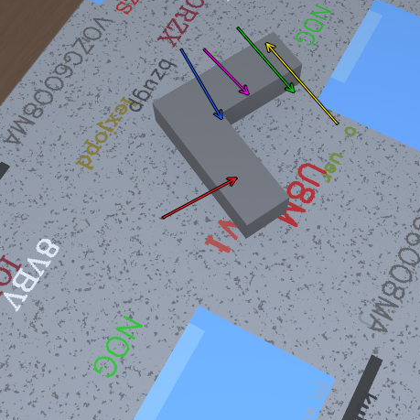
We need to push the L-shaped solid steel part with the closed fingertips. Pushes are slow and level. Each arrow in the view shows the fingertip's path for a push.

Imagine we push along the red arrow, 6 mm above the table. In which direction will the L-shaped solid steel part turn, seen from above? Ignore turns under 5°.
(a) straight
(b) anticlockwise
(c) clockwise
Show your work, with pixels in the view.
The push goes from (162, 217) to (235, 178).
In the view, it goes mostly right.
The center of mass is at (230, 126).
The push's line passes below the center of mass.
Pushing right, below the center of mass, turns it counterclockwise.
Answer: b
